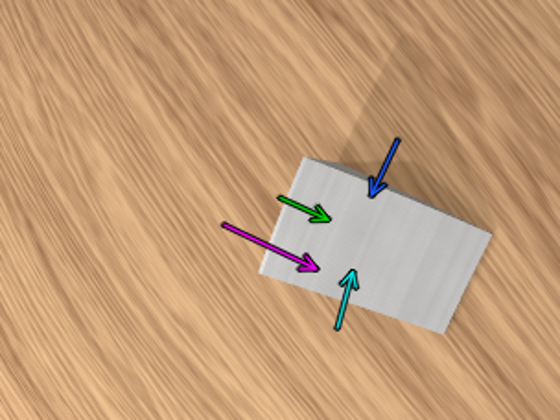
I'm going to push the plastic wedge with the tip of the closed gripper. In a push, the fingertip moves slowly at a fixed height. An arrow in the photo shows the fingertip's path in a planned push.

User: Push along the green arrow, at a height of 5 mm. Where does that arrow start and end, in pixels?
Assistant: From [279, 197] to [327, 219]

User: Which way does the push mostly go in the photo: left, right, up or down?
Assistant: right

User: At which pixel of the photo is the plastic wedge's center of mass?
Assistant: [358, 238]

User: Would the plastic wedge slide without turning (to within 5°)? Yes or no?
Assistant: Yes
